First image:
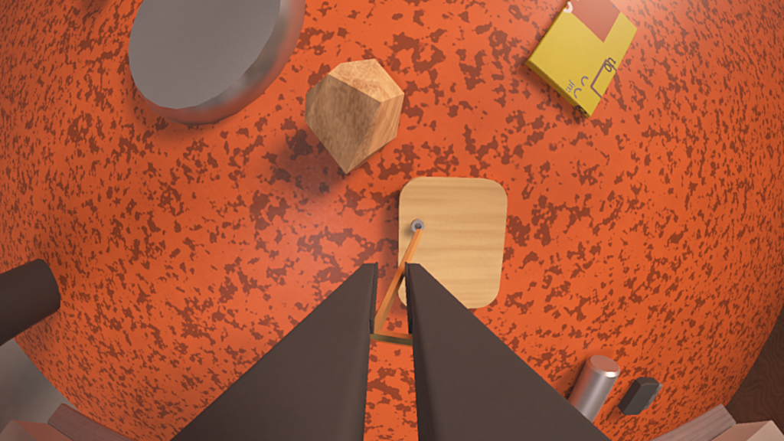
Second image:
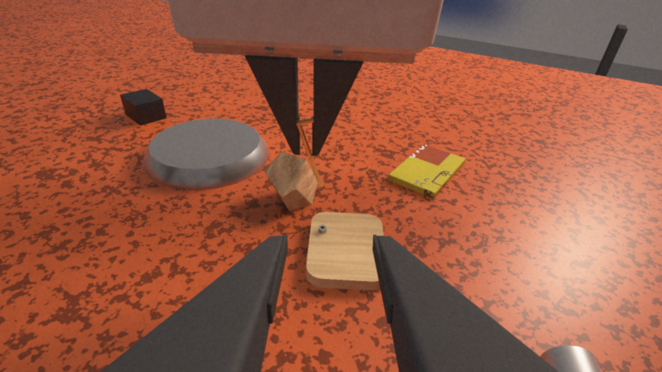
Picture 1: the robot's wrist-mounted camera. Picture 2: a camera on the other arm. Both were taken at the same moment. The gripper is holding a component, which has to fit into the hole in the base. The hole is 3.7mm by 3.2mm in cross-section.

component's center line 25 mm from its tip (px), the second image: (311, 160)
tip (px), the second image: (321, 186)
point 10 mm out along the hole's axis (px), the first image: (419, 231)
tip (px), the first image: (419, 231)
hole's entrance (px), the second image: (322, 227)
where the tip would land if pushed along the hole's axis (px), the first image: (413, 215)
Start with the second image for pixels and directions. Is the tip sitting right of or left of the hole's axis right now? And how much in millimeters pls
2.2 mm left
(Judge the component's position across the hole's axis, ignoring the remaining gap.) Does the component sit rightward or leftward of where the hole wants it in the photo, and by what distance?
Leftward, 2.2 mm
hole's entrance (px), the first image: (418, 226)
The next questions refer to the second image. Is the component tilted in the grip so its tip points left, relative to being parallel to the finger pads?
no
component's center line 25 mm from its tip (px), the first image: (404, 265)
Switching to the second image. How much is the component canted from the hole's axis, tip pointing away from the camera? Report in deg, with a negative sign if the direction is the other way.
12.3
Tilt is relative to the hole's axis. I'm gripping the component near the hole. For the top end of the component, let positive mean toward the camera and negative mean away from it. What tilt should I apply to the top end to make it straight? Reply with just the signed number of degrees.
-12.3
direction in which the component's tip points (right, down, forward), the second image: [0.22, 0.67, 0.71]
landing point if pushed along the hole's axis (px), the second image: (319, 222)
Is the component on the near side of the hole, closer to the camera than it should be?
No
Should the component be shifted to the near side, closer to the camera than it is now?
Yes
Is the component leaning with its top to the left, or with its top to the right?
Top to the left
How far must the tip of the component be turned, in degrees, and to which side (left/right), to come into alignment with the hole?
15.3 degrees, left
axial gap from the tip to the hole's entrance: 33.8 mm
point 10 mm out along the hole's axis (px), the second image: (323, 217)
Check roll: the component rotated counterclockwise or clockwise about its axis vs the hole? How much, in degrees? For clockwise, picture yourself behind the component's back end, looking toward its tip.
Hard to tell from this view: probably between 31.0° clockwise and 7.0° counterclockwise. I'd look again from closer, or from another side.
